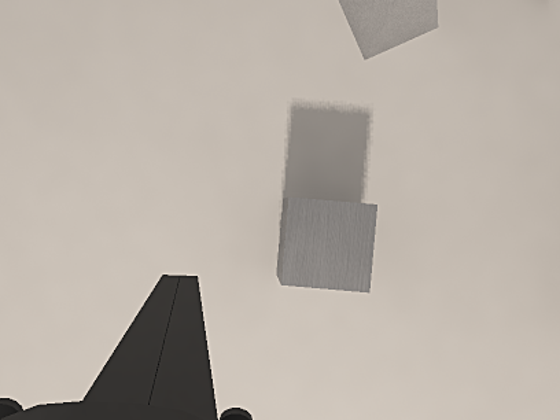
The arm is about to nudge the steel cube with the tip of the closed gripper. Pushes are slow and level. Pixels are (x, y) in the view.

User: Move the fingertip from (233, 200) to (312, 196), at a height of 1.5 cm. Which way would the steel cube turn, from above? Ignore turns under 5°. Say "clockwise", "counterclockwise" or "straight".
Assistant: clockwise
